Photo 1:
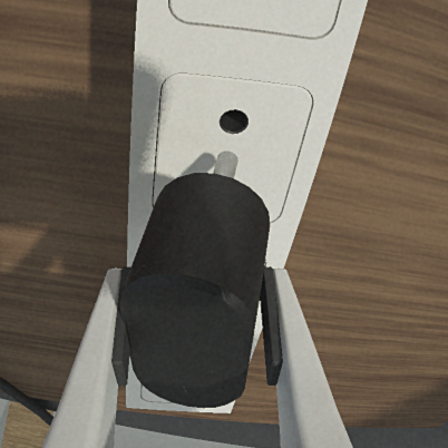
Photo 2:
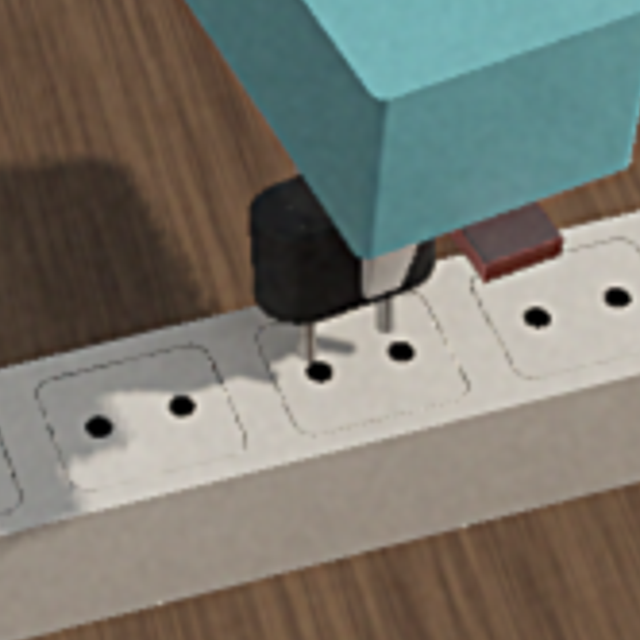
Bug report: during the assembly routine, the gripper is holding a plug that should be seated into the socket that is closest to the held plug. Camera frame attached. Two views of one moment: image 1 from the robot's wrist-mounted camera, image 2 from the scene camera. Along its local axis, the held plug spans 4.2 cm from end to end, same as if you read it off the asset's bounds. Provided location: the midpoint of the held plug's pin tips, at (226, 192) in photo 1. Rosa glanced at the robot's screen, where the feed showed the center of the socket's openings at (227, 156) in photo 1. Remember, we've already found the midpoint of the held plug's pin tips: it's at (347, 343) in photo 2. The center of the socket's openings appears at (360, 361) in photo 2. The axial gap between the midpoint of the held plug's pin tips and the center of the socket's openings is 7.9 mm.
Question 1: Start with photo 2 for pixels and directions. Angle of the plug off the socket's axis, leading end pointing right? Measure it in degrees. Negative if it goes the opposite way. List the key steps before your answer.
Leading end at (347, 343)
20 mm back along its center line: (344, 272)
If it were straight, that would be at (354, 284)
The difference has a component of 11.1 px left
At about 4.75 px/mm, that's 11.1 / 4.75 = 2.3 mm
Its back end leans asin(2.3 / 20) = 7° that way, so its leading end points right
Answer: 7

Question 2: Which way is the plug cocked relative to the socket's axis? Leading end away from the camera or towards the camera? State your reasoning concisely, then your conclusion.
Leading end at (347, 343)
20 mm back along its center line: (344, 272)
If it were straight, that would be at (354, 284)
The difference has a component of 11.6 px away from the camera
At about 3.58 px/mm, that's 11.6 / 3.58 = 3.2 mm
Its back end leans asin(3.2 / 20) = 9° that way, so its leading end points towards the camera
Answer: Towards

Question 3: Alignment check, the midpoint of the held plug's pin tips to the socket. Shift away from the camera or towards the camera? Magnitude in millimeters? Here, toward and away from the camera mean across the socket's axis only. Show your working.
Photo 2: leading end at (347, 343), socket at (360, 361)
Photo 1: leading end at (226, 192), socket at (227, 156)
Let g be the gap along the axis, d the offset away from photo 2's camera, and s the offset to the right in photo 2
s ≈ -3.4 mm
In photo 2 it looks 3.6 mm out along the axis: 0.63 g + 0.78 d = 3.6
In photo 1 it looks 7.7 mm out along the axis: 0.6 g - 0.49 d - 0.63 s = 7.7
Solving: g = 7.9 mm, d = -1.7 mm
Answer: 1.7 mm away

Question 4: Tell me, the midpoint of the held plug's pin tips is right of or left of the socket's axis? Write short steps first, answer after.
Leading end at (347, 343), socket at (360, 361)
Gap along the axis ≈ 7.9 mm
Pushed straight in, it lands at (344, 365)
Its miss has a component of 15.6 px left
Scale that way ≈ 4.6 px/mm
Offset = 15.6 / 4.6 = 3.4 mm
Answer: Left

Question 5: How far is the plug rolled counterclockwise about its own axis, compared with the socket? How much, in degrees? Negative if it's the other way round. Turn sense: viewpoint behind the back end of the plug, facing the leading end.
6

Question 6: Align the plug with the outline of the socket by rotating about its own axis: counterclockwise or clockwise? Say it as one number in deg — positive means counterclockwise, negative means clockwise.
-6
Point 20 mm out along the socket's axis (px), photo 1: (231, 218)
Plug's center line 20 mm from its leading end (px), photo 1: (209, 259)
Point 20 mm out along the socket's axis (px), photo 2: (367, 304)
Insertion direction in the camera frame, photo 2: [0.08, 0.62, 0.78]
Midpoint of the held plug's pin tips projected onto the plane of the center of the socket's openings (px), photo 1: (225, 169)
